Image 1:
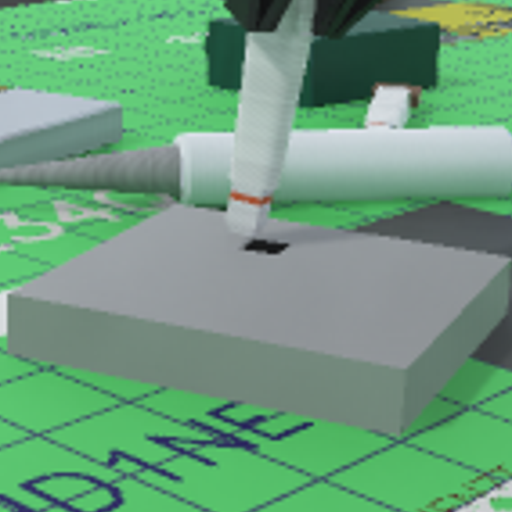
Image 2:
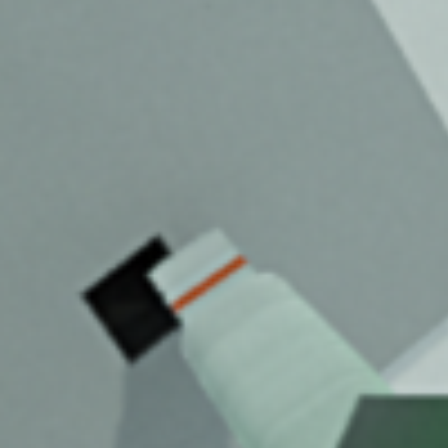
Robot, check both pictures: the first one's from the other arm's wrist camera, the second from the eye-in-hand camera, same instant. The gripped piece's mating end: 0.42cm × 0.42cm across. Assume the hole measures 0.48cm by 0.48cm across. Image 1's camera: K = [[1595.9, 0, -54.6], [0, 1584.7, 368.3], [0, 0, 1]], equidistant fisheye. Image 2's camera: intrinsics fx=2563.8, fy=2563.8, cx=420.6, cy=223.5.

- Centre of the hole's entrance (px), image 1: (265, 246)
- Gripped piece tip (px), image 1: (244, 232)
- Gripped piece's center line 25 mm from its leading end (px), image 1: (278, 43)
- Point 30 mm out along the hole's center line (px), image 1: (273, 17)
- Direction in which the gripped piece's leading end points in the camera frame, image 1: [-0.13, 0.93, 0.34]
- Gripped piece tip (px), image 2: (194, 269)
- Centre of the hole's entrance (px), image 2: (144, 299)
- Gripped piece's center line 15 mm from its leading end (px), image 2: (307, 409)
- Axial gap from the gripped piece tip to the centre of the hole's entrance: 2 mm
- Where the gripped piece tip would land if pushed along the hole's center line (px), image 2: (181, 259)
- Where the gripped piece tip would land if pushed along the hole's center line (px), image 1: (244, 244)
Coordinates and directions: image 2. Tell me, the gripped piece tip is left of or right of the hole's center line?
Right
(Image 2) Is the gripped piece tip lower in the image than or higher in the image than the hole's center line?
Higher
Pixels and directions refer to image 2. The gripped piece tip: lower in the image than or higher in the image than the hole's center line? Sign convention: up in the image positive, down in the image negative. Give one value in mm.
2
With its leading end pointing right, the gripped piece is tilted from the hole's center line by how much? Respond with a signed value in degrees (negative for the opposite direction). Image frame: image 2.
2.5
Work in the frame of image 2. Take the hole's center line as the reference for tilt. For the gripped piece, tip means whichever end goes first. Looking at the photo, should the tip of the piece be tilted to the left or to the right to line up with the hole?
To the left.
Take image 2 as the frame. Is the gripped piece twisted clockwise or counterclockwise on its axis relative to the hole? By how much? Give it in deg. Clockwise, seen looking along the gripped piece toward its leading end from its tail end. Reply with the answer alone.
Counterclockwise, 0.2°
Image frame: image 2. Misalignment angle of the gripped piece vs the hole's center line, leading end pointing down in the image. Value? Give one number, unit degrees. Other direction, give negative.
-8.3
